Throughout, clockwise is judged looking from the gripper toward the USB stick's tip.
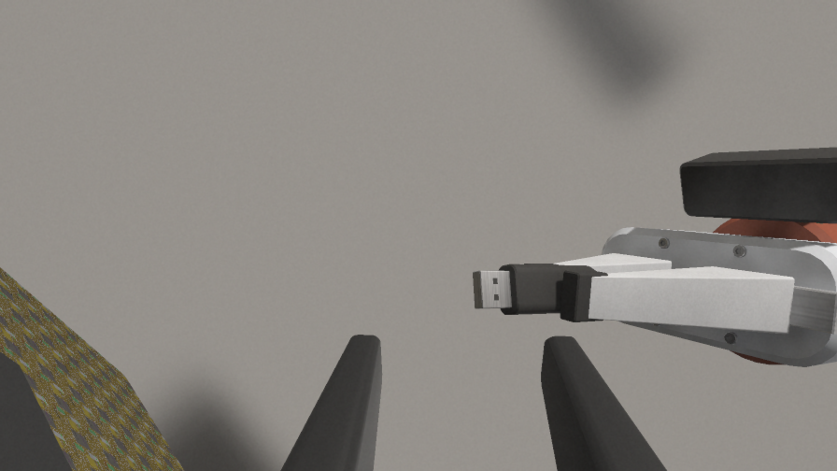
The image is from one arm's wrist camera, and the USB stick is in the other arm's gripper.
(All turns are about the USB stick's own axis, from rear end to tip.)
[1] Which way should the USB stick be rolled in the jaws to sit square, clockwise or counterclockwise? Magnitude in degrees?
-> 14.2° counterclockwise

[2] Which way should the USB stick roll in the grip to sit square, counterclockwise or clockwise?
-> counterclockwise
